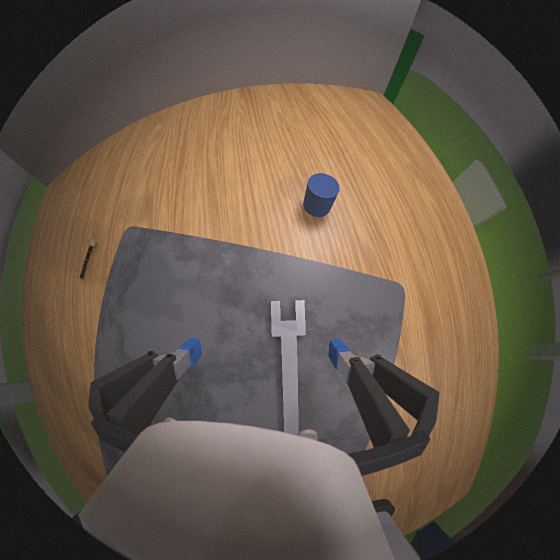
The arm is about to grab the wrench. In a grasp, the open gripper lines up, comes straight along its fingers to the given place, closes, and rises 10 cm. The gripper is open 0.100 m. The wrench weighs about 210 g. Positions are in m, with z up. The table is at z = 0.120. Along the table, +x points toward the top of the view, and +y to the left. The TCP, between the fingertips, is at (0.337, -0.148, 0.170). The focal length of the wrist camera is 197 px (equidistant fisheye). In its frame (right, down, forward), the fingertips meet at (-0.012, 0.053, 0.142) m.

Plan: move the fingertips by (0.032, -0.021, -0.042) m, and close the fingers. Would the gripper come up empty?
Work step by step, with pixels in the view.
Open fingertips: (237, 310) and (337, 310)
Their height above the table: 0.008 m
Way in: clear.
The fingers overlap it by 0.003 m from their tips.
Width at the pads: 0.032 m
Once gripped, the pads press on it head-on.
Weight: about 210 g
Center of mass: (289, 380)
The pads can hold that.
Answer: No.

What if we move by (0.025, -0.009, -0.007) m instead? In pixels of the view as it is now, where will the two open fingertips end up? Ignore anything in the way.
(214, 317) and (337, 317)

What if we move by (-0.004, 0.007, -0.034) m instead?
(207, 346) and (312, 348)

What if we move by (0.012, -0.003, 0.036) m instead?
(184, 335) and (348, 337)

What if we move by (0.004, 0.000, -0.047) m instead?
(218, 337) and (316, 338)
